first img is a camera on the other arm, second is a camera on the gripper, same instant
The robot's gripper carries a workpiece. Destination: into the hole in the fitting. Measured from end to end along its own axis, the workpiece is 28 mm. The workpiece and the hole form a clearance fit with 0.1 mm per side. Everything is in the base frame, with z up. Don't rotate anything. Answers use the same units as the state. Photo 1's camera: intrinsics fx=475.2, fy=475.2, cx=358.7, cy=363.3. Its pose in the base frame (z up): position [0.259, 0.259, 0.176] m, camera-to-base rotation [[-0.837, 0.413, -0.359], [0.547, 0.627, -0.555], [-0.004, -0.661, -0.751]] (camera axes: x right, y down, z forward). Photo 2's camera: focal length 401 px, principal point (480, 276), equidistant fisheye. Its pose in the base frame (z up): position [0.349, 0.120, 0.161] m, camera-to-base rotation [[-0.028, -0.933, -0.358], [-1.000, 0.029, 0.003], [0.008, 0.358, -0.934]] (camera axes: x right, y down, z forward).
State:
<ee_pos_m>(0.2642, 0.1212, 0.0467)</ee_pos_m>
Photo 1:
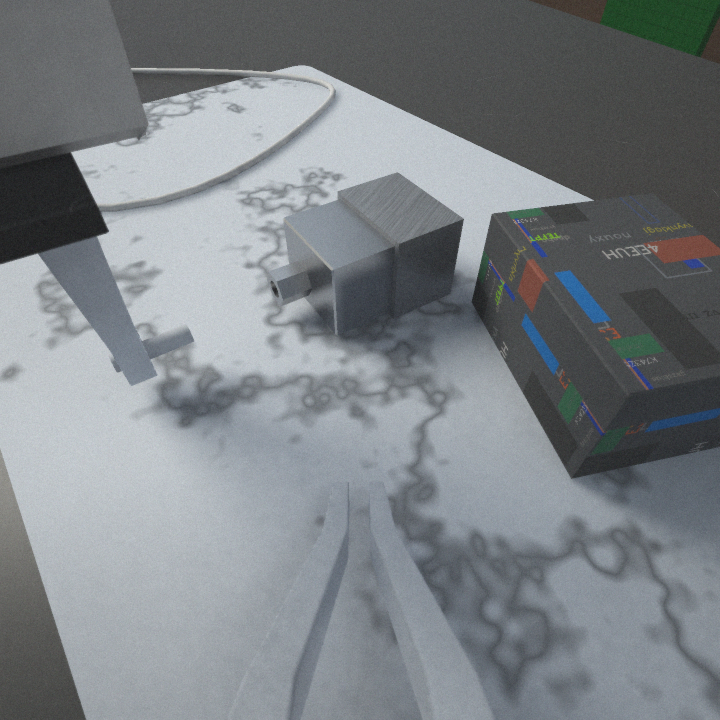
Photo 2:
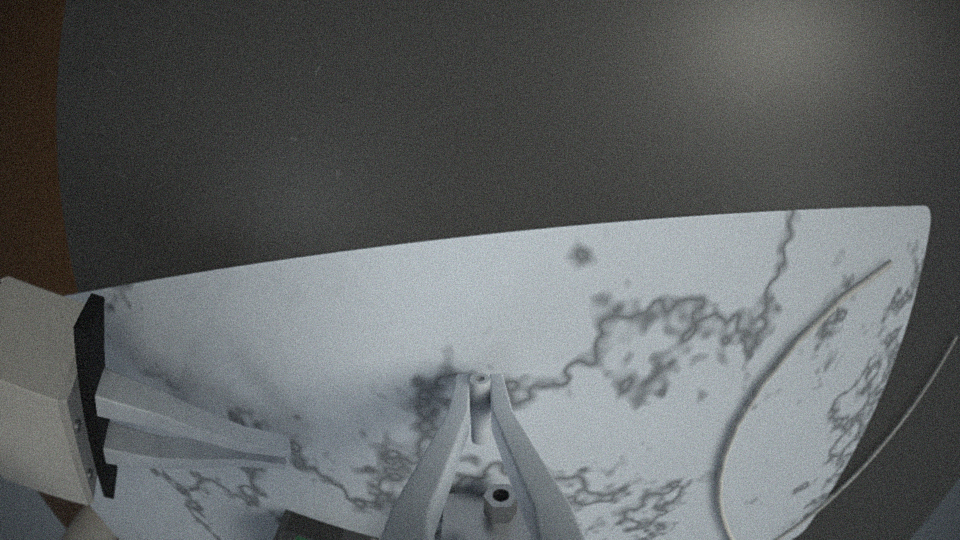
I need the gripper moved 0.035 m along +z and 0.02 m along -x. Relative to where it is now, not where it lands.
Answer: (-0.0200, 0.0000, 0.0350)
